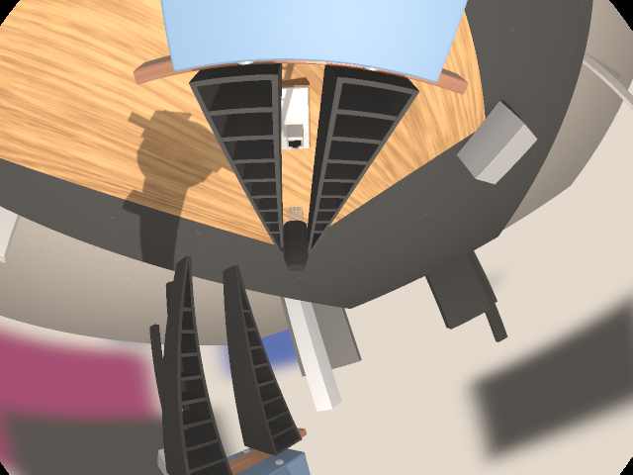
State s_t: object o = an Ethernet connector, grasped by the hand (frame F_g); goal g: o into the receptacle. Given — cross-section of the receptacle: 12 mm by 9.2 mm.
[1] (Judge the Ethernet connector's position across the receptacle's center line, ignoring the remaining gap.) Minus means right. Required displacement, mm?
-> 2.2 mm
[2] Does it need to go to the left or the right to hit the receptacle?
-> left
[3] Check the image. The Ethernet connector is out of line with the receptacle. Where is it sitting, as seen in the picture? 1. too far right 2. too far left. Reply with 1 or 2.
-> 1
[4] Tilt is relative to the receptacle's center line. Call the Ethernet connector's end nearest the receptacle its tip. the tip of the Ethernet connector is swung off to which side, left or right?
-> left
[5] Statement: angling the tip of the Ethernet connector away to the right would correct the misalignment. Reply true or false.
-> true
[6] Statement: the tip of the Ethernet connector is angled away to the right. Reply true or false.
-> false
